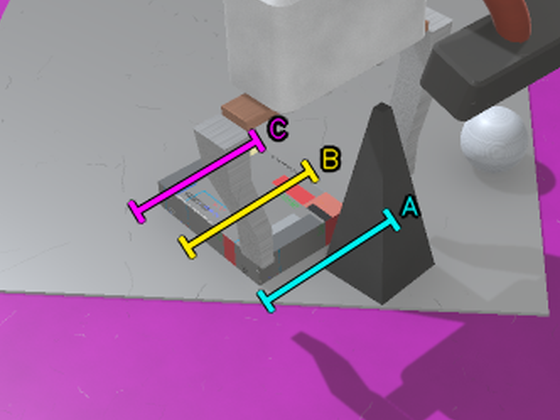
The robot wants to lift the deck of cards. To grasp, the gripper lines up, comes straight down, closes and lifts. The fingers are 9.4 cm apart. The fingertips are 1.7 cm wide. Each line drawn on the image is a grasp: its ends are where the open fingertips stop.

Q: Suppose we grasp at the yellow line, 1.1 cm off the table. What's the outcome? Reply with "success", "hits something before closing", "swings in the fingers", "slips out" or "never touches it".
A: success
